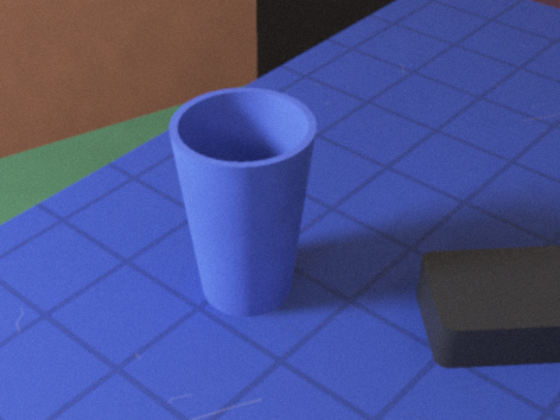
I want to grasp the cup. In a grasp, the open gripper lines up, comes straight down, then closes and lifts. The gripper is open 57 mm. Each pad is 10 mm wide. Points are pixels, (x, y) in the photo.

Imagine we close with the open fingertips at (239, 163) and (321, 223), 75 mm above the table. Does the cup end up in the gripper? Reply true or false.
true
